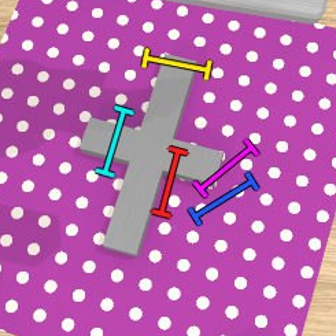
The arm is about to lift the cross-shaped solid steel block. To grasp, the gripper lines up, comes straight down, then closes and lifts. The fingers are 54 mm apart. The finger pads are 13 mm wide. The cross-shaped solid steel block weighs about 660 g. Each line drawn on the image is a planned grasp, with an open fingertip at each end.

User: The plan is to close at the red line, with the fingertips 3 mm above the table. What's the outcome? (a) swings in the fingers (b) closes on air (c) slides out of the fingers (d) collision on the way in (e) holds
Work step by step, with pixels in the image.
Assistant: Open fingertips: [161, 213] and [178, 150]
Way in: a finger hits the cross-shaped solid steel block at [184, 148].
Answer: d
